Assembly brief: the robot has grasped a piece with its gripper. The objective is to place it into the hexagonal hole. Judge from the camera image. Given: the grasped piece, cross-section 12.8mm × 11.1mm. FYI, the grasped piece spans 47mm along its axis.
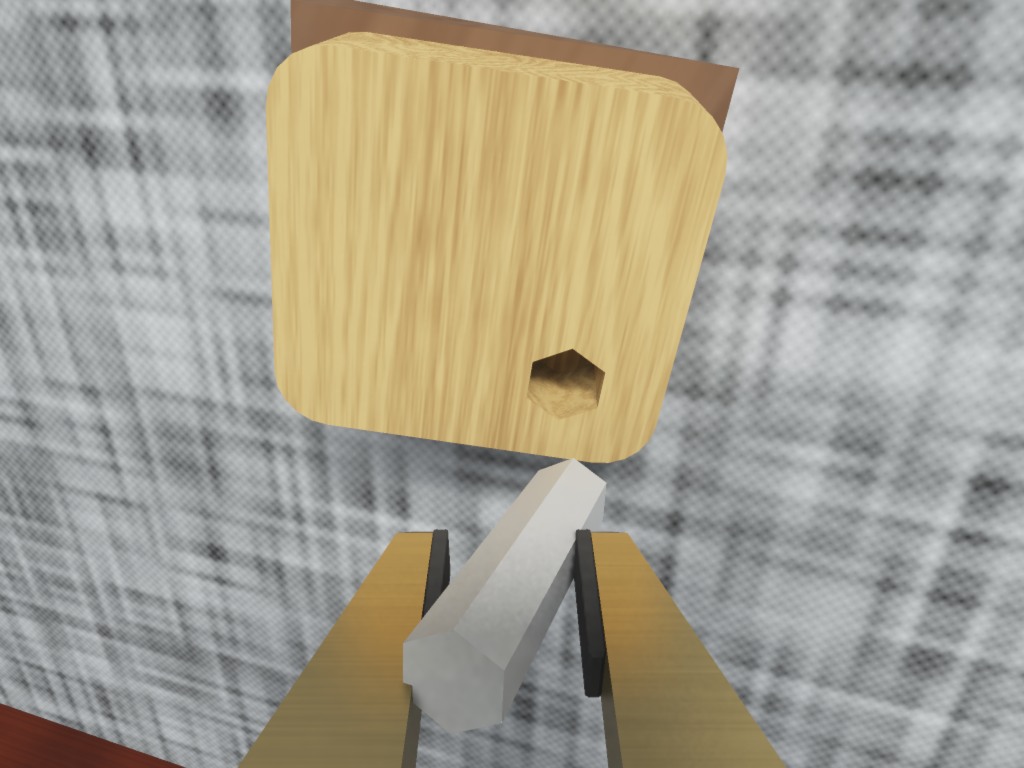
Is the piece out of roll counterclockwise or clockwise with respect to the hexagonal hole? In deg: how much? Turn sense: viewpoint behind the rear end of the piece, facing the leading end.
Counterclockwise, 7.5 deg
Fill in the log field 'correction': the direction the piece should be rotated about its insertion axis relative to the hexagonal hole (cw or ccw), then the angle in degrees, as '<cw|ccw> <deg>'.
cw 7.5
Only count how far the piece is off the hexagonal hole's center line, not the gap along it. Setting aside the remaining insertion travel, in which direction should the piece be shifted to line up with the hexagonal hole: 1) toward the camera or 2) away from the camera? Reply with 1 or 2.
1
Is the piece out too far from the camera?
Yes
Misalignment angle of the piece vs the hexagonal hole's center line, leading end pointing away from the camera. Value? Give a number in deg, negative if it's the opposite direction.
13.8
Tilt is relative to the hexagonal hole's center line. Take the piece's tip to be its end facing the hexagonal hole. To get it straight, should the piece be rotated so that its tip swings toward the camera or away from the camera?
Toward the camera
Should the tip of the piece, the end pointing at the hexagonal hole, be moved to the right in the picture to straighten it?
No
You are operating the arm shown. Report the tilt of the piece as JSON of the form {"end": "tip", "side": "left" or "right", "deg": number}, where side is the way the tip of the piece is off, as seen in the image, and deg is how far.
{"end": "tip", "side": "right", "deg": 15.2}
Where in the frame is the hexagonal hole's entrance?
[565, 385]
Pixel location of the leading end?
[570, 494]
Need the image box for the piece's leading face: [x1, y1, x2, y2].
[536, 459, 605, 529]
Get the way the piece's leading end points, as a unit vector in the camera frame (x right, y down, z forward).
[0.33, -0.27, 0.91]
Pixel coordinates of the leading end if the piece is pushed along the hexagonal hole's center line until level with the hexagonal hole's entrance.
[570, 472]
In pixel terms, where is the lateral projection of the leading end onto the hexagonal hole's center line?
[565, 405]
